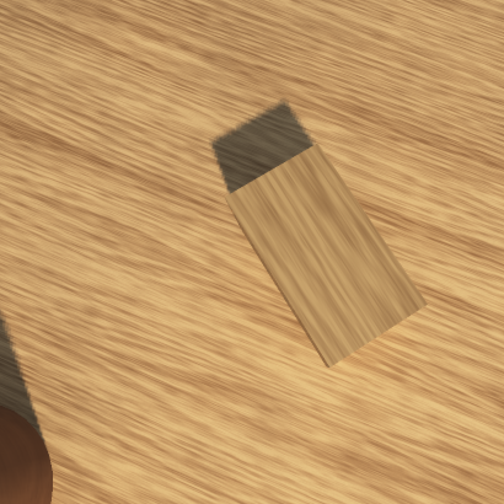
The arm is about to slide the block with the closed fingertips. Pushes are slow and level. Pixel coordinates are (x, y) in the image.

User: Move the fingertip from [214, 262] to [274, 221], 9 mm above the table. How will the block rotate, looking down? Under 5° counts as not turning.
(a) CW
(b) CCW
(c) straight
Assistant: a
